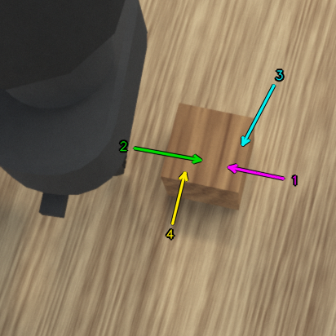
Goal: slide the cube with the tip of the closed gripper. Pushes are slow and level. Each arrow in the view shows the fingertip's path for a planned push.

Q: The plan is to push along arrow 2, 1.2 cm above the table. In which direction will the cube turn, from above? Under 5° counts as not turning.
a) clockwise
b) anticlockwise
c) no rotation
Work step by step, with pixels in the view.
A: The push goes from [134, 148] to [200, 160].
In the view, it goes mostly right.
The center of mass is at [209, 158].
The push's line passes through the center of mass.
Pushing right, through the center of mass, slides it with almost no turn.
Answer: c
